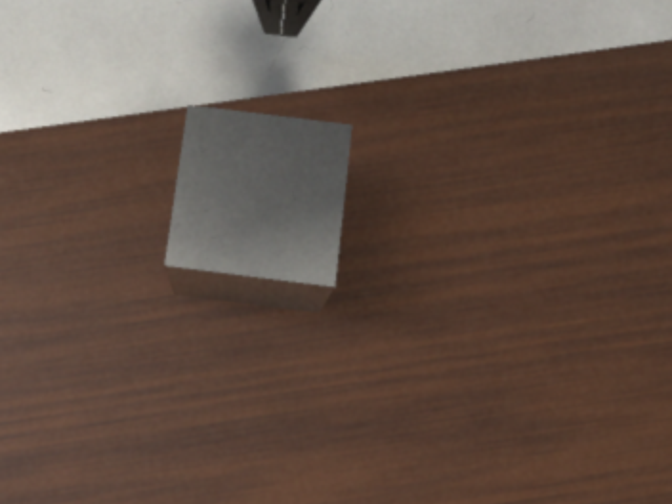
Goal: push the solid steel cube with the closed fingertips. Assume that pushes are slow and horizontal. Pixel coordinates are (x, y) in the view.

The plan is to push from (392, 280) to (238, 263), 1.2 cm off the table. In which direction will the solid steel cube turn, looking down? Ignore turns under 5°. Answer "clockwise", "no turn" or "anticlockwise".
clockwise
